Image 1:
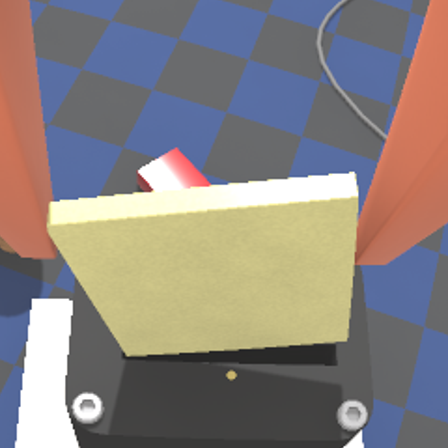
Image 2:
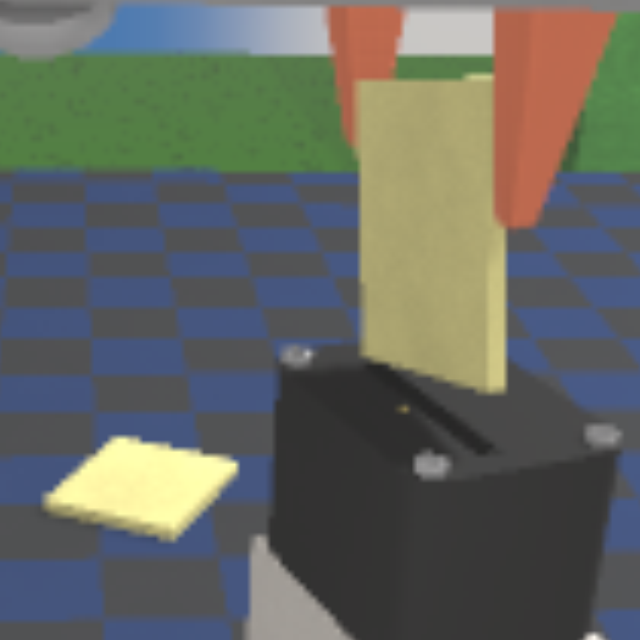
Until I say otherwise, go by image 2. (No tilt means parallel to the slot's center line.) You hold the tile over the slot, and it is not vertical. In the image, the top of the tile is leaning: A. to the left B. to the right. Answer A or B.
A
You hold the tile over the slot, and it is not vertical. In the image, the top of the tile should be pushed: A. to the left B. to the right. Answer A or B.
B
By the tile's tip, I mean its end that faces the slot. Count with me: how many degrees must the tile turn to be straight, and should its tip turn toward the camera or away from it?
11 degrees, away from the camera.
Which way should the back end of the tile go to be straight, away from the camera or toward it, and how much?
Toward the camera, 11 degrees.
